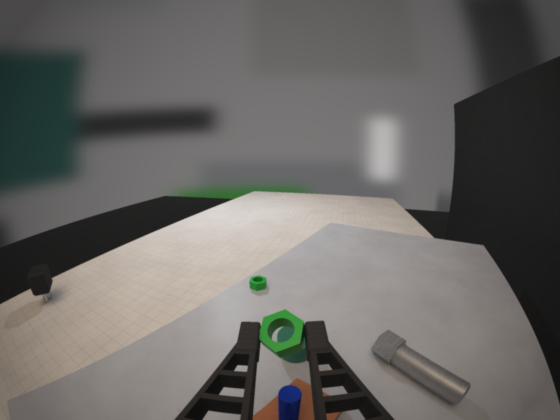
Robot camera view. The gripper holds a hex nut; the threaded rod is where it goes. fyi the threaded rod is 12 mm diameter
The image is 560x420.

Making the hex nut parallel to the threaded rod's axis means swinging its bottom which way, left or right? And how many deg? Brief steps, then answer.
Bottom at (284, 337)
10 mm back along its center line: (280, 330)
If it were straight, that would be at (284, 322)
The difference has a component of 3.4 px left
At about 2.19 px/mm, that's 3.4 / 2.19 = 1.6 mm
Its top leans asin(1.6 / 10) = 9° that way, so its bottom points right
=> 9° left

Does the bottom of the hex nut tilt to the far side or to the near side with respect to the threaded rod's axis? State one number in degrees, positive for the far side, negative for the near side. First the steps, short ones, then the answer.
Bottom at (284, 337)
10 mm back along its center line: (280, 330)
If it were straight, that would be at (284, 322)
The difference has a component of 5.8 px to the near side
At about 1.4 px/mm, that's 5.8 / 1.4 = 4.1 mm
Its top leans asin(4.1 / 10) = 24° that way, so its bottom points to the far side
=> +24

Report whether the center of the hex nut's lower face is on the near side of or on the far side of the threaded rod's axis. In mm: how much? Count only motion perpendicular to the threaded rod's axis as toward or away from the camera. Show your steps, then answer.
Bottom at (284, 337), threaded rod at (290, 393)
Gap along the axis ≈ 25.2 mm
Pushed straight on, it lands at (283, 367)
Its miss has a component of 25.5 px to the far side
Scale that way ≈ 1.44 px/mm
Offset = 25.5 / 1.44 = 17.7 mm
=> 17.7 mm to the far side

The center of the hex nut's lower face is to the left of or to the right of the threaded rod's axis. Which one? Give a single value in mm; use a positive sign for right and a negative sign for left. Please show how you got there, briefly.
Bottom at (284, 337), threaded rod at (290, 393)
Gap along the axis ≈ 25.2 mm
Pushed straight on, it lands at (283, 367)
Its miss has a component of 7.0 px left
Scale that way ≈ 1.92 px/mm
Offset = 7.0 / 1.92 = 3.6 mm
=> -3.6

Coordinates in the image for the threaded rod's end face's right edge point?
(301, 393)

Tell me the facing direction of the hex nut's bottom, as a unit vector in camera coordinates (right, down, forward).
[0.17, 0.78, 0.60]

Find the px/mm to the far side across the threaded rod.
1.6

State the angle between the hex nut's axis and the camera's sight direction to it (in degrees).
23

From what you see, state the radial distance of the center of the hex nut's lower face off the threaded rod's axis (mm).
18.0
